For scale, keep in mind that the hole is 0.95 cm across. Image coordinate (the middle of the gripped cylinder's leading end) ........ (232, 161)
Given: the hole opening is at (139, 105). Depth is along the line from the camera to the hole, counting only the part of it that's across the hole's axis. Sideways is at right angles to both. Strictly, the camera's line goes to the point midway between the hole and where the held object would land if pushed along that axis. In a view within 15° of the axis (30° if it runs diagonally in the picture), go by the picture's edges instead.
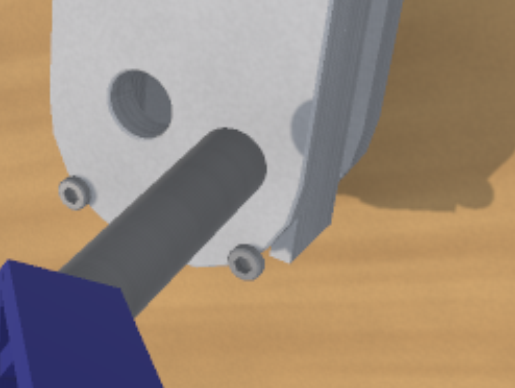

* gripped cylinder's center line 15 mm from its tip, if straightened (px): (164, 216)
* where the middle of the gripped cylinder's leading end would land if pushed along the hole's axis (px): (266, 133)
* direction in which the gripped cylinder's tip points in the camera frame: [0.56, -0.48, 0.68]
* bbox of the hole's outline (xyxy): [109, 71, 170, 139]
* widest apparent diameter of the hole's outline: 73 px
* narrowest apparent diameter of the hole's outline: 56 px
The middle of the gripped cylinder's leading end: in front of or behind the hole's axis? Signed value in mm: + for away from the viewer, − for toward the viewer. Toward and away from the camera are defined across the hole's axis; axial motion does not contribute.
-13
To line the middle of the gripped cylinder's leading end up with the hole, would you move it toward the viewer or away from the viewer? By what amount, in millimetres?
13 mm away
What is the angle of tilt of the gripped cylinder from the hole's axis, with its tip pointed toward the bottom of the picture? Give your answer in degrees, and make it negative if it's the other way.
-3
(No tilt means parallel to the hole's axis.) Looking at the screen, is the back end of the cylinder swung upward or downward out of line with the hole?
downward
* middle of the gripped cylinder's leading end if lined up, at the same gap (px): (102, 130)
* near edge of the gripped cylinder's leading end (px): (257, 144)
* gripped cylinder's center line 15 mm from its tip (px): (170, 222)
